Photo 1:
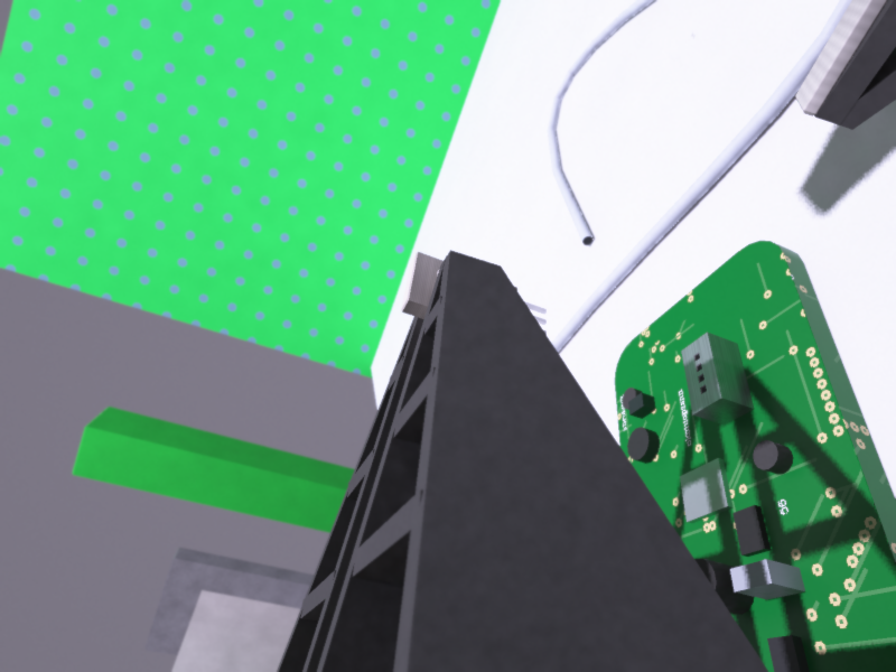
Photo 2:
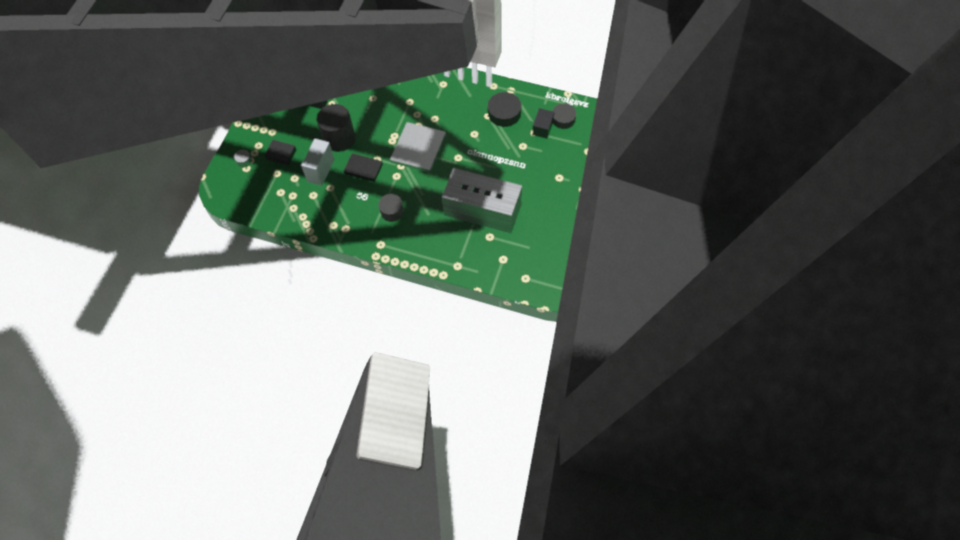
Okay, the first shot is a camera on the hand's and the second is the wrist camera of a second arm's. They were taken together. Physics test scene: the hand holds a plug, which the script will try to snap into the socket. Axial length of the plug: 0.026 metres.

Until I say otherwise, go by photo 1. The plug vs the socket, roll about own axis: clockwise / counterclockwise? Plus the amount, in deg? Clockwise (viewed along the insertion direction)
0.0°
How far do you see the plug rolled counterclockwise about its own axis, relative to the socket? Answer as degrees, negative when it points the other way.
0.0
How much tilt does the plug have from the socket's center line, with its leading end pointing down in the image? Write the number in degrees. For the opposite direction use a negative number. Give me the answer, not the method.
0.0
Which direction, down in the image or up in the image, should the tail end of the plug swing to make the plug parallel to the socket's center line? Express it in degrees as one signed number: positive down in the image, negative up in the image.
0.0
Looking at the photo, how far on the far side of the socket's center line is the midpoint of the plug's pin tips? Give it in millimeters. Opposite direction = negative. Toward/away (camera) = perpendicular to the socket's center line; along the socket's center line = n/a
-0.7
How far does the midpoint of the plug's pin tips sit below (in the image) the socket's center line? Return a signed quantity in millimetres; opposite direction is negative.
1.6
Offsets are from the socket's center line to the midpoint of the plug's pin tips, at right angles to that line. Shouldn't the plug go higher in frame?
Yes
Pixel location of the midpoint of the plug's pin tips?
x=545, y=328
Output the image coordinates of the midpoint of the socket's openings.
x=700, y=372
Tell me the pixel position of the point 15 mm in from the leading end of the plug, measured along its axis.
x=470, y=301
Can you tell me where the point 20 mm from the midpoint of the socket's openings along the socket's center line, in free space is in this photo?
x=613, y=342
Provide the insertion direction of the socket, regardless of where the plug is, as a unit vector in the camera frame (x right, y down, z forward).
[0.92, 0.31, 0.24]
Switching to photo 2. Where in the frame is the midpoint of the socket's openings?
x=481, y=191
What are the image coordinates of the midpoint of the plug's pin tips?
x=468, y=79
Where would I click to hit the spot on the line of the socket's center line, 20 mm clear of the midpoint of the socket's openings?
x=479, y=133
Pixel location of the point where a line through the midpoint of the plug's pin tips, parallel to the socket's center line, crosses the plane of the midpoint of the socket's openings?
x=475, y=187
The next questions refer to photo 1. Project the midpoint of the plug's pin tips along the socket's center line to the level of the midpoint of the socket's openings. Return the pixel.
x=699, y=381
